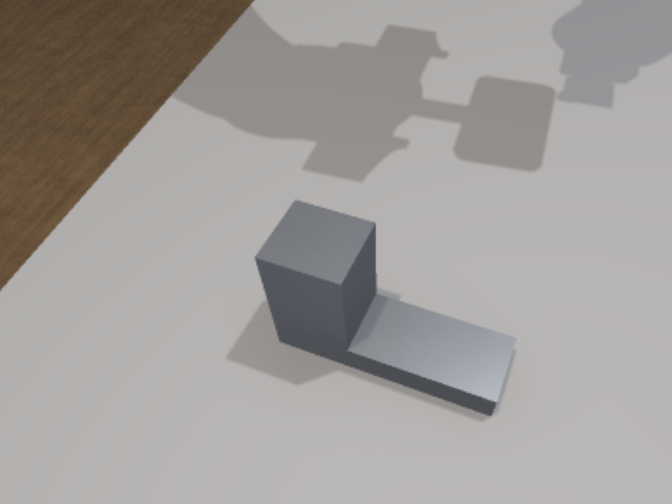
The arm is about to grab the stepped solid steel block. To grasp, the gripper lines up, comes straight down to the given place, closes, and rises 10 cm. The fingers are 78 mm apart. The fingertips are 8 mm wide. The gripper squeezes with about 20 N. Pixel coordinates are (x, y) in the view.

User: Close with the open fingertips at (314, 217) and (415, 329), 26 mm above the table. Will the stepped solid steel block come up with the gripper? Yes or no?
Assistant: No
